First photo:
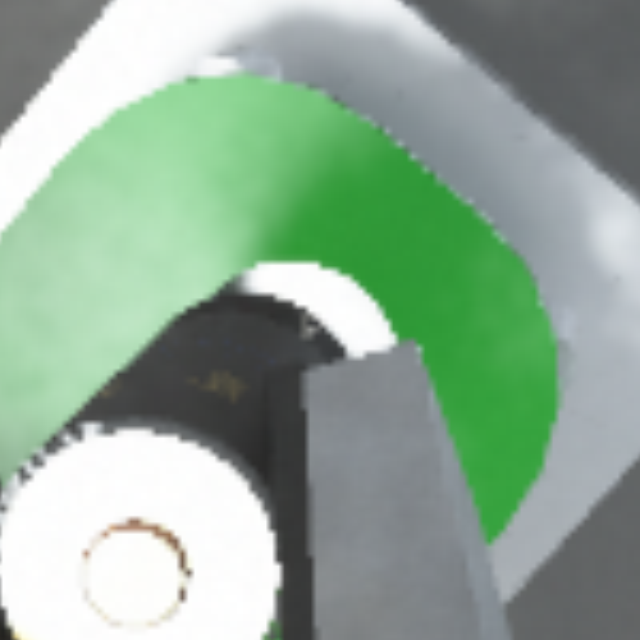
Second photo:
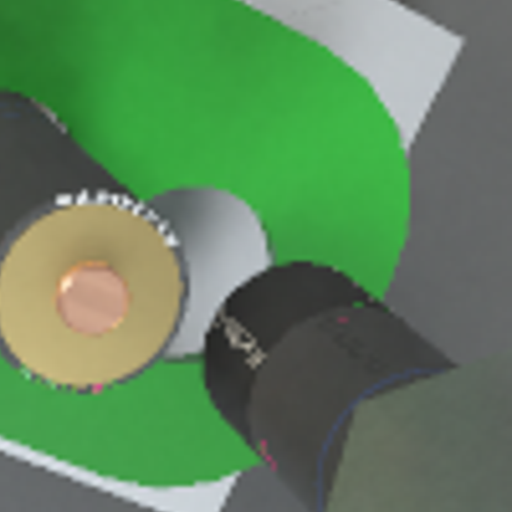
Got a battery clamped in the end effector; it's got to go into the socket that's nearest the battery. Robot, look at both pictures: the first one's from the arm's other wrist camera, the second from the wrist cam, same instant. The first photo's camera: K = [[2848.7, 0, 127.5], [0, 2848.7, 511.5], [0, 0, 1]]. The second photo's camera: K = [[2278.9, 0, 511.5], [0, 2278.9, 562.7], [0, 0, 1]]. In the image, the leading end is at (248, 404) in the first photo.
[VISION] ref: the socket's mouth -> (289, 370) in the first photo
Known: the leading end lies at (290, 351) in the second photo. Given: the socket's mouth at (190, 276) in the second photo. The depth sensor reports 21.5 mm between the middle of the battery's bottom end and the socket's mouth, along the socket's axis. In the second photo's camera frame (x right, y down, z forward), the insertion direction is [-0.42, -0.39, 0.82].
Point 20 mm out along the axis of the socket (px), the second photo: (271, 353)
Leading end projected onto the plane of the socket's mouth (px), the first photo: (284, 355)
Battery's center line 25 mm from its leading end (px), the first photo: (201, 474)
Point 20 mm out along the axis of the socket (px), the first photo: (256, 417)
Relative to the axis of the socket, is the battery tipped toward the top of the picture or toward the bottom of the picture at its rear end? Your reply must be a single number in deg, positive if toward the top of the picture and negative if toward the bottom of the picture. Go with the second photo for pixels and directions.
-1
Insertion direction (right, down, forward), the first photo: [0.16, -0.19, 0.97]
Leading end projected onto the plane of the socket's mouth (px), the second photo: (201, 269)
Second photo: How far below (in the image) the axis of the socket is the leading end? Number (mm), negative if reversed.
-0.5
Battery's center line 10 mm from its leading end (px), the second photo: (339, 397)
